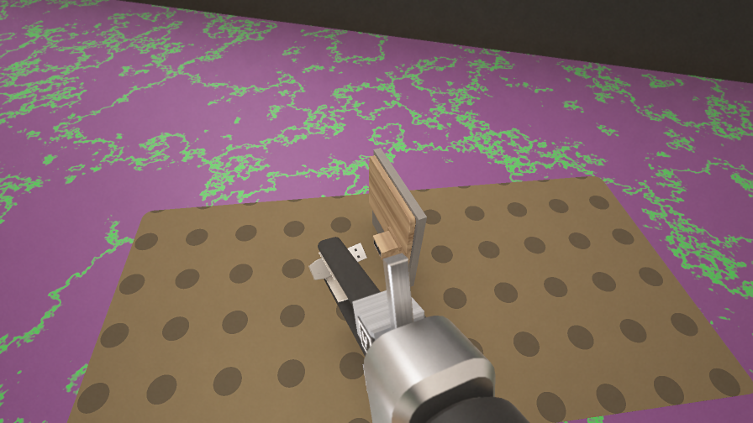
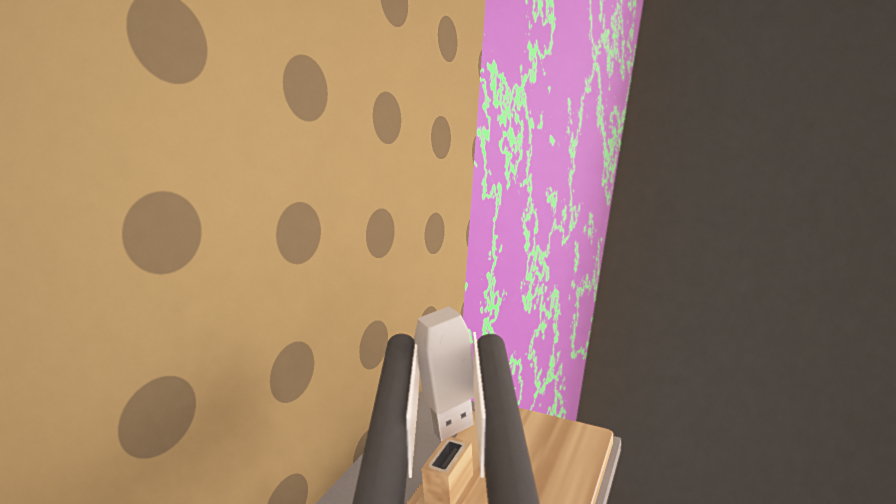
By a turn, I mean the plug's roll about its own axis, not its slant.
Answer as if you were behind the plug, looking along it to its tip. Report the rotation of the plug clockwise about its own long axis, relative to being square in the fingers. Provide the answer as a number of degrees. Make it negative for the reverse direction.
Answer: -30

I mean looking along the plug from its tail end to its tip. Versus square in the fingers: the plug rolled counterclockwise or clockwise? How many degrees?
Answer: 30 degrees counterclockwise

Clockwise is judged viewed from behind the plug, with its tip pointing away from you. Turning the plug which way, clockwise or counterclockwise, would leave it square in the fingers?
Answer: Clockwise

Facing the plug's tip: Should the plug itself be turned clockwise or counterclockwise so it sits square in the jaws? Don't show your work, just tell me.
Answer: Counterclockwise
